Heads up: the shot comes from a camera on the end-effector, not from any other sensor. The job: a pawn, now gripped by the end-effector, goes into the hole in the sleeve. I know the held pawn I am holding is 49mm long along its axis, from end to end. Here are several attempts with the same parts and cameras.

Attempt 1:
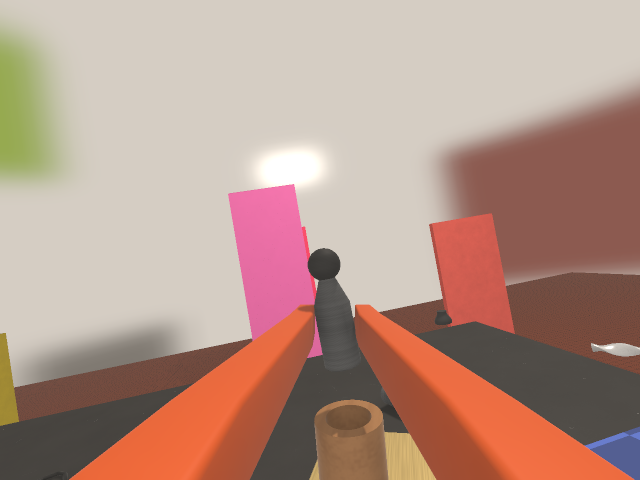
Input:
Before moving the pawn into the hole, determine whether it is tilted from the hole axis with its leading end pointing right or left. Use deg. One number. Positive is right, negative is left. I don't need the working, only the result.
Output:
6

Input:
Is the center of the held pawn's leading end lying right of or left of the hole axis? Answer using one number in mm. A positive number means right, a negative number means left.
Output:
-0.2

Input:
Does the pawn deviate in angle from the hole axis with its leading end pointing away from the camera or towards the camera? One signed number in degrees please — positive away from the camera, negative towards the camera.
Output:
0

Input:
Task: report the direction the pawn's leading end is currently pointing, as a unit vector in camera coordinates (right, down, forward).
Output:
[0.19, 0.98, -0.01]

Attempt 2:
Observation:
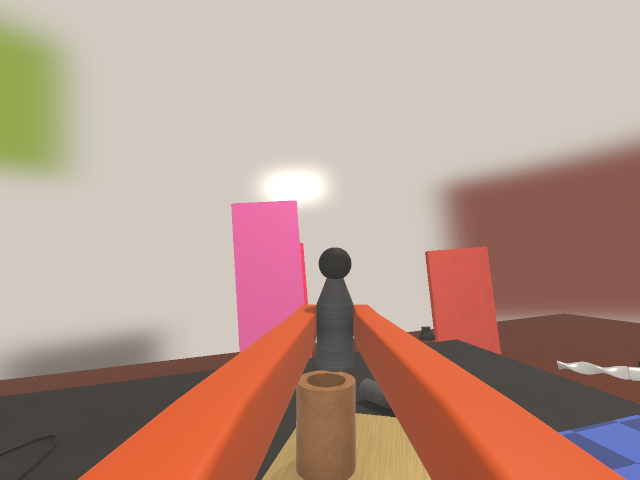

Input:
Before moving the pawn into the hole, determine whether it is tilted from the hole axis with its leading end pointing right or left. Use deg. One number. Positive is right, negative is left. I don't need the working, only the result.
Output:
0

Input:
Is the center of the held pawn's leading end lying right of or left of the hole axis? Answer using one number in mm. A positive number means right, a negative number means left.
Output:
3.9

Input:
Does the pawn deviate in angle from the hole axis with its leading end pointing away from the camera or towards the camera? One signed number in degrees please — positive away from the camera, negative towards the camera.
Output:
4

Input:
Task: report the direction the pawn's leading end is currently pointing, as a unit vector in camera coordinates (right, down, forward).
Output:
[0.00, 1.00, 0.00]
